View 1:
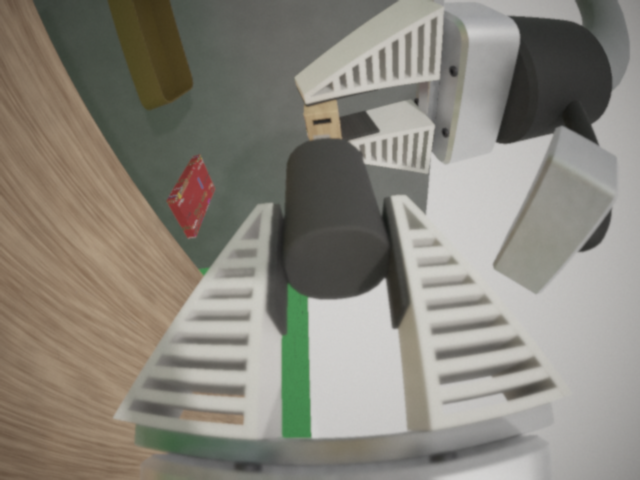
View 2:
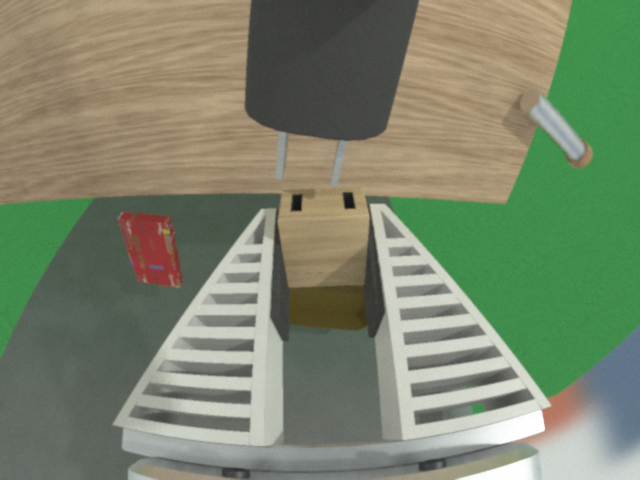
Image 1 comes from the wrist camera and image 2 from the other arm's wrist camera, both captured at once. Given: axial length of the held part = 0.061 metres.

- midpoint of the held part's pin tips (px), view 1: (322, 150)
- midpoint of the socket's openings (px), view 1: (324, 133)
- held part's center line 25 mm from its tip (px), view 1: (327, 186)
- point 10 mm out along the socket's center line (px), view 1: (325, 149)
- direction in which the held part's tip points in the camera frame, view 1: [-0.06, -0.72, 0.69]
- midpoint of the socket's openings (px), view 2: (322, 201)
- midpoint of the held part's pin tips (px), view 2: (307, 177)
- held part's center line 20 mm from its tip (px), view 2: (319, 97)
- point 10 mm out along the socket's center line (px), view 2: (321, 164)
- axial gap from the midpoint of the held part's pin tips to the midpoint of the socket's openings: 6.2 mm
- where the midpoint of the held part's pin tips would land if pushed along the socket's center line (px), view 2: (309, 198)
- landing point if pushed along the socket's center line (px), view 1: (322, 140)
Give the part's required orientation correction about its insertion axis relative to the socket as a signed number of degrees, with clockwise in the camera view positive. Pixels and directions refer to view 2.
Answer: -4°
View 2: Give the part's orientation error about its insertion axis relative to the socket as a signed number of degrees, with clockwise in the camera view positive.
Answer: 4°
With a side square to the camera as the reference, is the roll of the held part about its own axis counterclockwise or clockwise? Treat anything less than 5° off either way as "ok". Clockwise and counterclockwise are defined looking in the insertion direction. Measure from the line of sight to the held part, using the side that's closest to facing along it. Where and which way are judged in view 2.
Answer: ok
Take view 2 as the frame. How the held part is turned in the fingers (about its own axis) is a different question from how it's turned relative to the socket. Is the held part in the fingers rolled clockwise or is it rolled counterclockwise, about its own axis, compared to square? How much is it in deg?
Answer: 0°
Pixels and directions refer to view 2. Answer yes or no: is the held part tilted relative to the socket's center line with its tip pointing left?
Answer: yes
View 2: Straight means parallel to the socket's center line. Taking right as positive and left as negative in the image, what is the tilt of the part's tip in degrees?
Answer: -10°
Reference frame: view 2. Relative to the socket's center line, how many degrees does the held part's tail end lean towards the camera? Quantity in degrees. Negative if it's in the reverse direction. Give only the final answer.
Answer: 4
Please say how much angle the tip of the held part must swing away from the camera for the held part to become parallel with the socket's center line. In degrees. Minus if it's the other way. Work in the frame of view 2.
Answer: -4
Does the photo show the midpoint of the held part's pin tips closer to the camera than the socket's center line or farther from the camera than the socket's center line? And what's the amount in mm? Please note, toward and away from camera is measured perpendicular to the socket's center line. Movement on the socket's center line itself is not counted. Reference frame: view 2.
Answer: 1.4 mm farther
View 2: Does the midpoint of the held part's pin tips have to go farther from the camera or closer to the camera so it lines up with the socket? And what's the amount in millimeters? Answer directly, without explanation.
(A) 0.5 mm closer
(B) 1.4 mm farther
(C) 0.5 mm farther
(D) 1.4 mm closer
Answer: D
